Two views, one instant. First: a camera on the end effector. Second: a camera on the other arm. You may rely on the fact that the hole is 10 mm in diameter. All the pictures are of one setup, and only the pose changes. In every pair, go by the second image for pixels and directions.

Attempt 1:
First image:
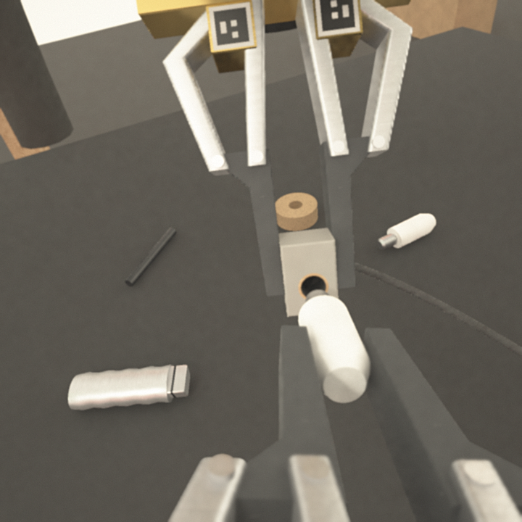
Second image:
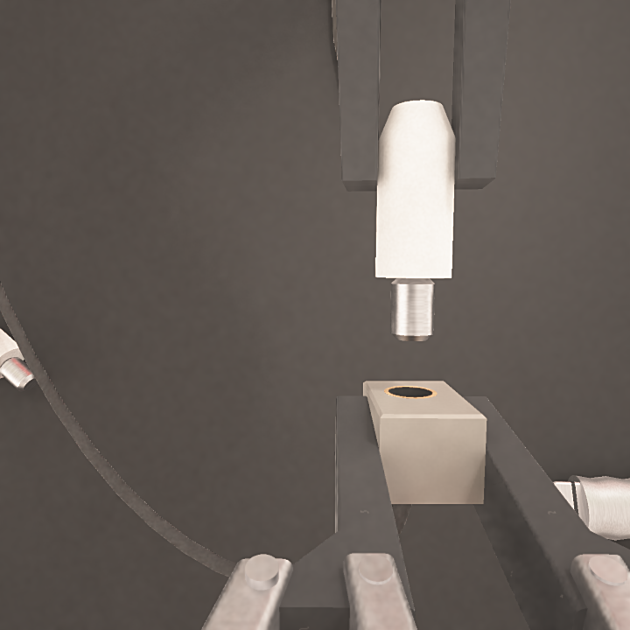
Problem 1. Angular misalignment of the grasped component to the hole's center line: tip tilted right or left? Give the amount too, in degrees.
0 degrees
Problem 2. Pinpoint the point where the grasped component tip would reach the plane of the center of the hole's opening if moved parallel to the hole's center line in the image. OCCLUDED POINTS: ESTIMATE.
(410, 392)

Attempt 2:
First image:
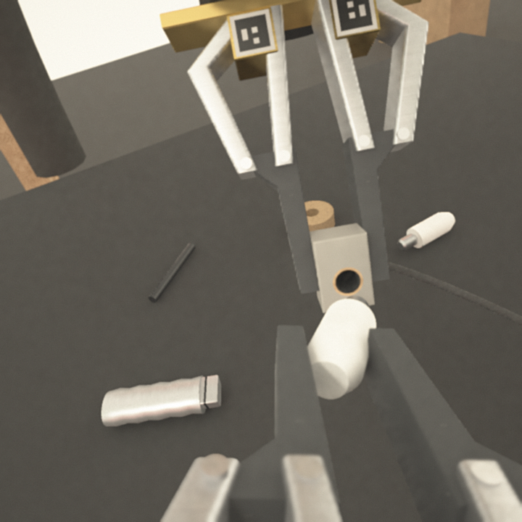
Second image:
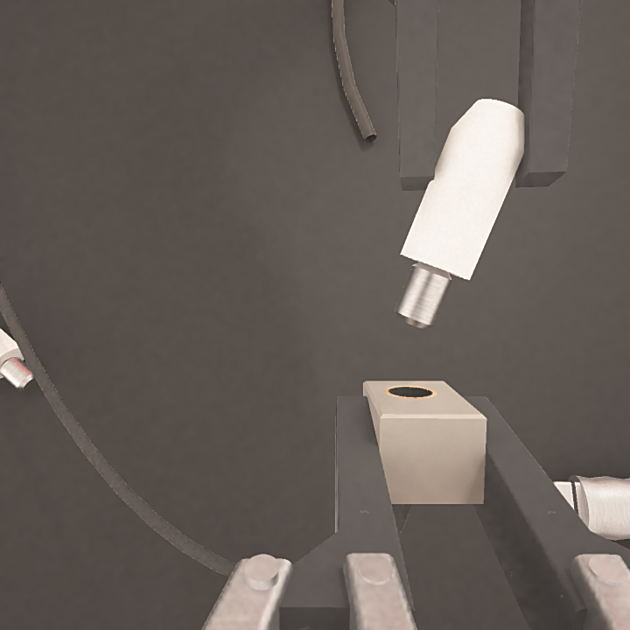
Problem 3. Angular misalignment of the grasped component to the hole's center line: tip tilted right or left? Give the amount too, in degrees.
21 degrees left
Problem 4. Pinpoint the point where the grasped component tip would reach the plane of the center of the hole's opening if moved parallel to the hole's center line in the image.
(409, 387)

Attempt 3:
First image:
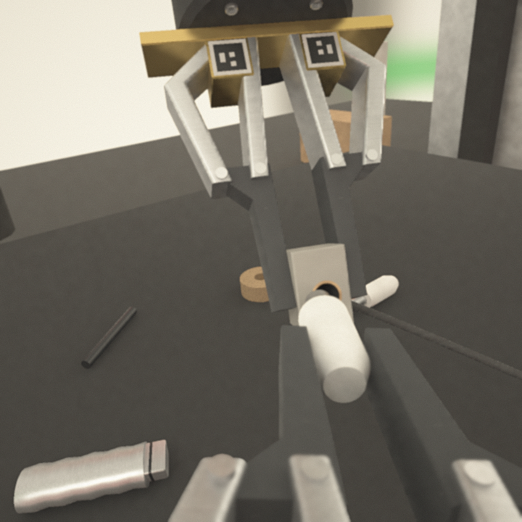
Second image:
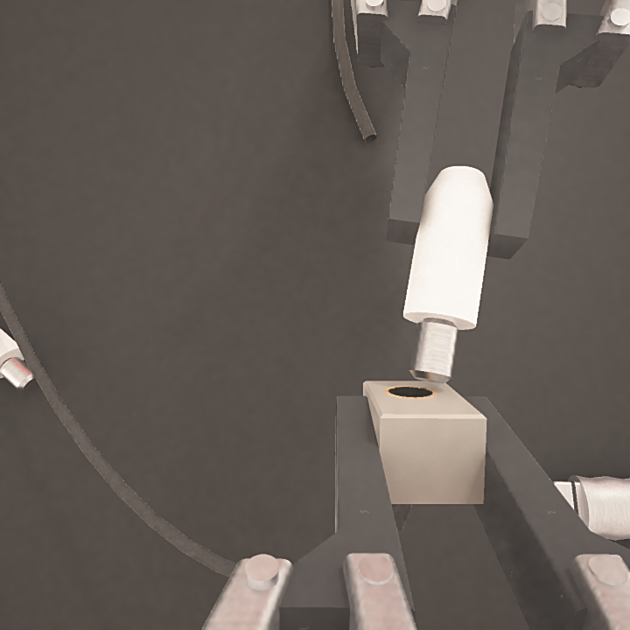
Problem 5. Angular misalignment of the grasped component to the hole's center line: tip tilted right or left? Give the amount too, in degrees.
8 degrees left
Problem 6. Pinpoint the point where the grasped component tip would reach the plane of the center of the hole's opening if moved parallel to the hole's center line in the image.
(429, 391)
